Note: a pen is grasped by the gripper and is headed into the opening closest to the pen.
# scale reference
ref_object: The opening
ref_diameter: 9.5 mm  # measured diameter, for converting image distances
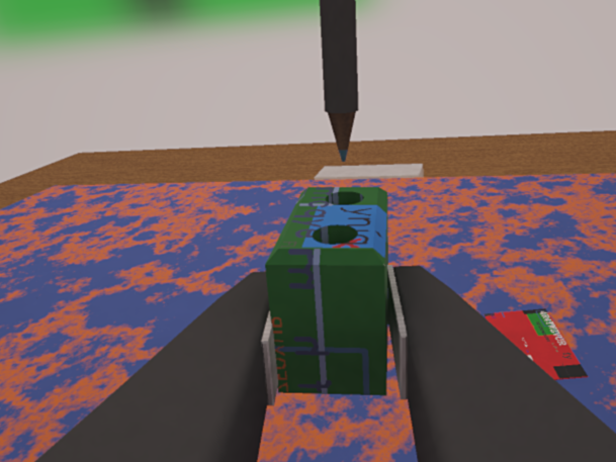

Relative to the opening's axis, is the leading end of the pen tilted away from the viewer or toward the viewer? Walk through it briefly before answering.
If it were straight, the pen would be seen about 73° from end-on
It's seen about 76° from end-on
Its tail end leans 76 - 73 = 3° away from the viewer, so its leading end points toward the viewer
Answer: toward

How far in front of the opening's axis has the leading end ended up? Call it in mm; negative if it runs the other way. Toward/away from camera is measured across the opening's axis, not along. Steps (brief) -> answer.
Leading end at (343,161), opening at (344,198)
Gap along the axis ≈ 9.6 mm
Pushed straight in, it lands at (345,199)
Its miss has a component of 1.2 px toward the viewer
Scale that way ≈ 1.47 px/mm
Offset = 1.2 / 1.47 = 0.8 mm
Answer: 0.8

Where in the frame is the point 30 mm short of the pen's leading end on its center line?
(338,29)

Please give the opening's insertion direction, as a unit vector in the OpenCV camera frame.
[0.03, 0.94, 0.33]

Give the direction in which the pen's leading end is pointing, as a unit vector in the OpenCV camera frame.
[0.03, 0.96, 0.29]
